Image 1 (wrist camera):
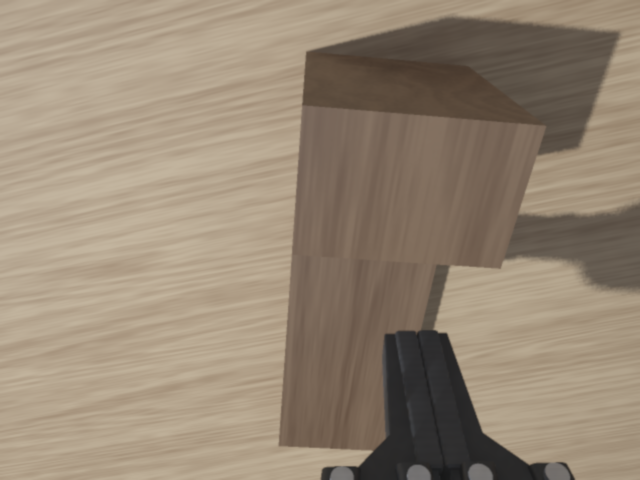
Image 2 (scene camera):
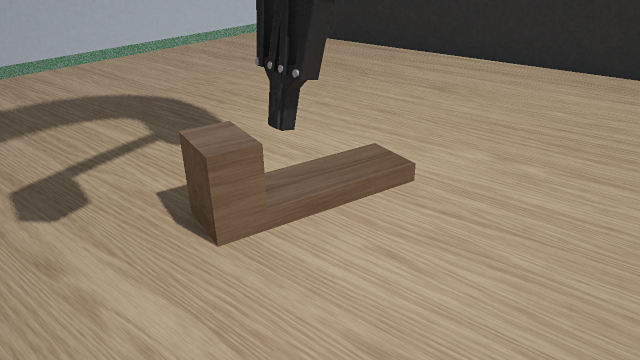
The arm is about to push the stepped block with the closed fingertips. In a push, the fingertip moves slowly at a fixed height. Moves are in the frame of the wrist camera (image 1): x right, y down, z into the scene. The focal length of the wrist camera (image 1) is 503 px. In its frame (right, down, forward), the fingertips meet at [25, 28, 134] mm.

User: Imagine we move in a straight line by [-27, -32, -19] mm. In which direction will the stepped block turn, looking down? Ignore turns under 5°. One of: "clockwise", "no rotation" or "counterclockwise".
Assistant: no rotation

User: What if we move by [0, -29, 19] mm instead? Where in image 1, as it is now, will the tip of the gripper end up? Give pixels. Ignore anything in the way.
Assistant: [402, 236]

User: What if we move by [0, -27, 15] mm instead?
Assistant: [404, 244]

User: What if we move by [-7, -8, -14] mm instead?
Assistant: [395, 322]
